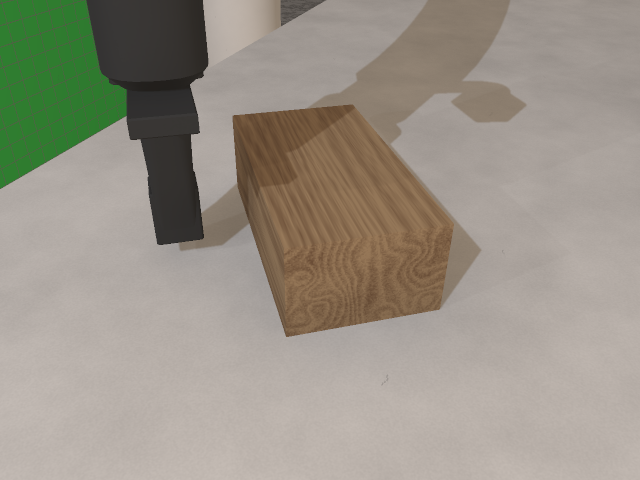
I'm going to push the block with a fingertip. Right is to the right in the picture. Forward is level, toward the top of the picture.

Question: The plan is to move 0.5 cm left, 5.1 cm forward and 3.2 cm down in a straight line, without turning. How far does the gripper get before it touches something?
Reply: About 1.8 cm
